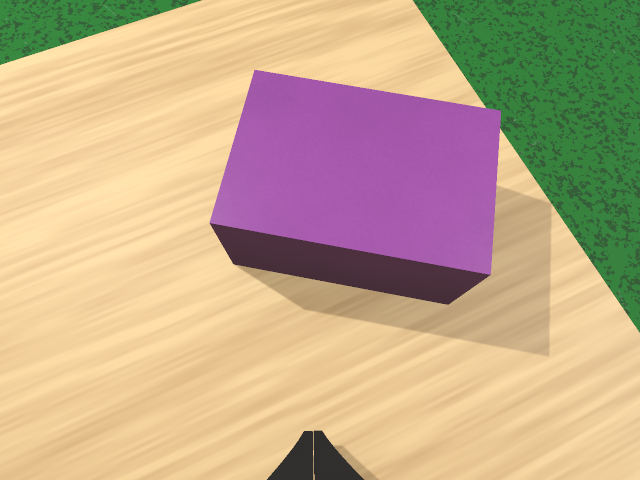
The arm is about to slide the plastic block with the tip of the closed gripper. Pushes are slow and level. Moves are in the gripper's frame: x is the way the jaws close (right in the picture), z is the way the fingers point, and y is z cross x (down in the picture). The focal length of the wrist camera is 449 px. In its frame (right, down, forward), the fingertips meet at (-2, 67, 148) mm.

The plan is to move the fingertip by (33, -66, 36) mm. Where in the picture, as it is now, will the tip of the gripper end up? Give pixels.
(394, 229)

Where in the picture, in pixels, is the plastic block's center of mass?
(356, 193)

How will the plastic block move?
It slides, and turns counterclockwise by about 25° (seen from above).

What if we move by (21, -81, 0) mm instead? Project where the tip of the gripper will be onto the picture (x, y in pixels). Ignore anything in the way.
(376, 196)

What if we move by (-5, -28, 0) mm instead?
(296, 362)
